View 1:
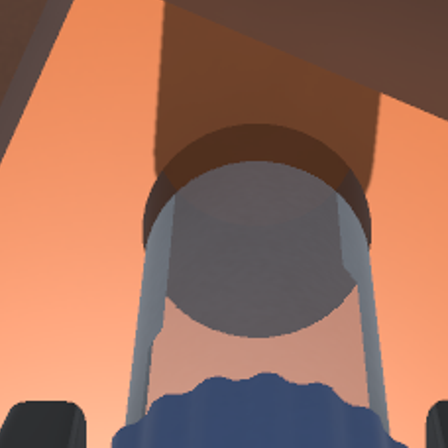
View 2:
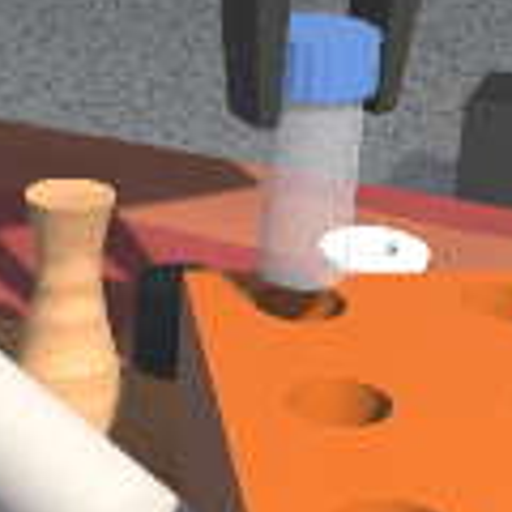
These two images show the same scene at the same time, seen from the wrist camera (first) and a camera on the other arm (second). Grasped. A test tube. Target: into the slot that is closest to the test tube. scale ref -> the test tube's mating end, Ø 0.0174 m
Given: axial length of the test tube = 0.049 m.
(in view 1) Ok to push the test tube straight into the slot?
Yes. It's lined up and straight, so push it straight in.
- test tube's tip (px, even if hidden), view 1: (257, 261)
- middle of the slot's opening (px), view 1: (256, 231)
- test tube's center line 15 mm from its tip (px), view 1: (257, 354)
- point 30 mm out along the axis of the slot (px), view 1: (258, 423)
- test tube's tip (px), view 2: (301, 275)
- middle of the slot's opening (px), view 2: (299, 301)
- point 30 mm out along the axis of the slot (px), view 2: (311, 154)
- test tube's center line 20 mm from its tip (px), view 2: (309, 177)
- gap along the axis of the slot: 5 mm
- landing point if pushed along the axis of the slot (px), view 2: (299, 301)
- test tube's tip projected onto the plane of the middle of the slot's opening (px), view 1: (256, 231)
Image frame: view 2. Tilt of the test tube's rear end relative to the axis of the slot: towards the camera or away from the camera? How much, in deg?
0°
